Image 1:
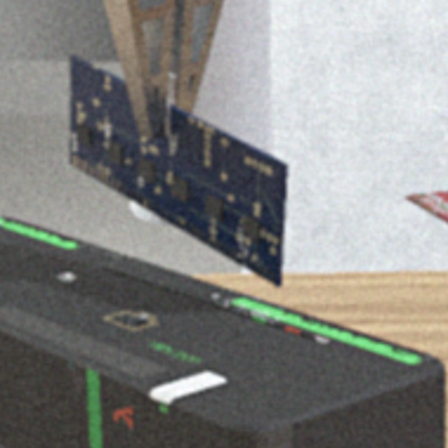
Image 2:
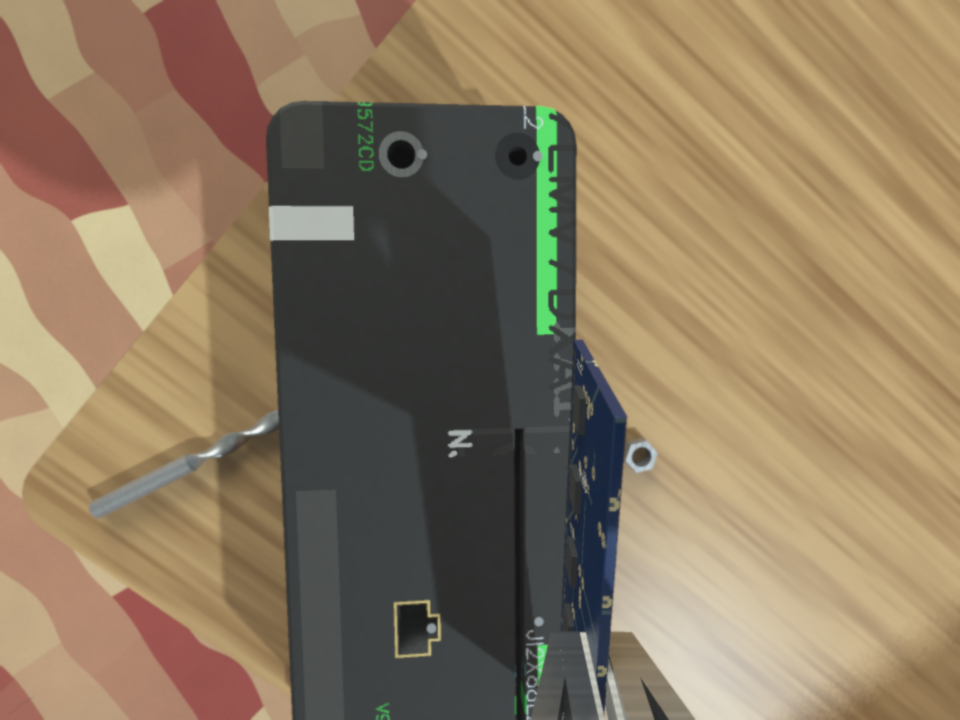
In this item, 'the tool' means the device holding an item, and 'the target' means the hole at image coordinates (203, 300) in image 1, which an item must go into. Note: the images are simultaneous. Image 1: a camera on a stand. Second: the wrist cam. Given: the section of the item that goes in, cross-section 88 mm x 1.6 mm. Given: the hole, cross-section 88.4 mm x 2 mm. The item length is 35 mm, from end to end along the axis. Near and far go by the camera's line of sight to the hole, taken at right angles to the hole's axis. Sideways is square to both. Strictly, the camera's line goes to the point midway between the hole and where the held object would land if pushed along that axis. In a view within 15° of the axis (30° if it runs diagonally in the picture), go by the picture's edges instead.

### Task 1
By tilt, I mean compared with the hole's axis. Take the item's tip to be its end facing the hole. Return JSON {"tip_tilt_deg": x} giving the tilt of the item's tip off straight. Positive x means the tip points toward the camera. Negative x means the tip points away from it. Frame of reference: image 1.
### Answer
{"tip_tilt_deg": -13}

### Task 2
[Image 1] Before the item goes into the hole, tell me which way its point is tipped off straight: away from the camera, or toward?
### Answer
Away

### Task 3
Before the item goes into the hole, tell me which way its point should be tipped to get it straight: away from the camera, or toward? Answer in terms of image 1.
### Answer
Toward

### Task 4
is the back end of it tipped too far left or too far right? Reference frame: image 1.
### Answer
right

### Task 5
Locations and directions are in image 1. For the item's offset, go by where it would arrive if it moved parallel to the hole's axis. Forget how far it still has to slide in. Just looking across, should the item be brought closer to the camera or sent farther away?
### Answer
closer

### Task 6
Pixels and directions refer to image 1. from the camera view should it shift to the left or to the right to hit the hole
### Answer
to the right

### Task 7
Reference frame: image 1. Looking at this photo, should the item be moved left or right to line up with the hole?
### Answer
It should be moved right.
